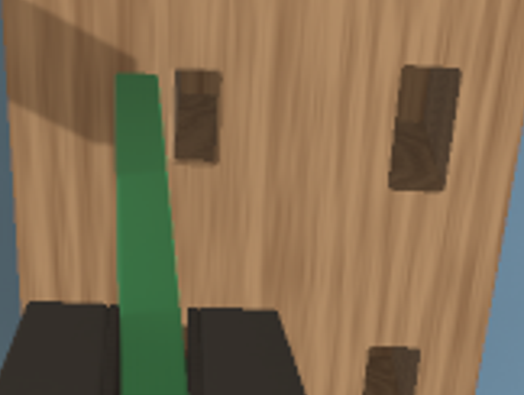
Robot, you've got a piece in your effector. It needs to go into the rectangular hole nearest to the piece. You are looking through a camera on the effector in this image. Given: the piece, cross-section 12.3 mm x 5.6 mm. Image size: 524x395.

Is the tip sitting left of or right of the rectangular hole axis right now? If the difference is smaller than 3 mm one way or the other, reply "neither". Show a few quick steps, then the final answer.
Tip at (136,119), rectangular hole at (195,117)
Gap along the axis ≈ 2.3 mm
Pushed straight in, it lands at (137,113)
Its miss has a component of 57.5 px left
Scale that way ≈ 7.45 px/mm
Offset = 57.5 / 7.45 = 7.7 mm
Answer: Left

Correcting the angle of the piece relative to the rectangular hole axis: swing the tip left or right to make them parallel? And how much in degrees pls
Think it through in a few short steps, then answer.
Tip at (136,119)
50 mm back along its center line: (145,293)
If it were straight, that would be at (104,293)
The difference has a component of 40.7 px right
At about 9.81 px/mm, that's 40.7 / 9.81 = 4.1 mm
Its back end leans asin(4.1 / 50) = 5° that way, so its tip points left
Answer: Right, 5 deg
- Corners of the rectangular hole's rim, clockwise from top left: (173,69), (218,72), (215,163), (172,160)
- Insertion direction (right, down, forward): [-0.03, -0.60, 0.80]
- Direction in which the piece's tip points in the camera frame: [-0.12, -0.60, 0.79]
